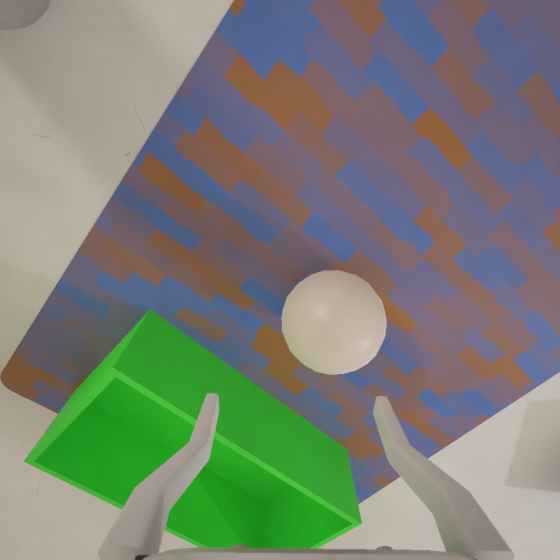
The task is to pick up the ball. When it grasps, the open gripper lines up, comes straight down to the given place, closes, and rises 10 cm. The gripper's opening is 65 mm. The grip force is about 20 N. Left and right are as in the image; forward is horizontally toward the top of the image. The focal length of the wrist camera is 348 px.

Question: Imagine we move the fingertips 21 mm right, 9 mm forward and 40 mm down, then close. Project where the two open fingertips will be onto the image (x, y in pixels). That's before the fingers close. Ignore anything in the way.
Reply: [270, 331] and [398, 333]

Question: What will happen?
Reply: It's held firmly, and lifts cleanly.
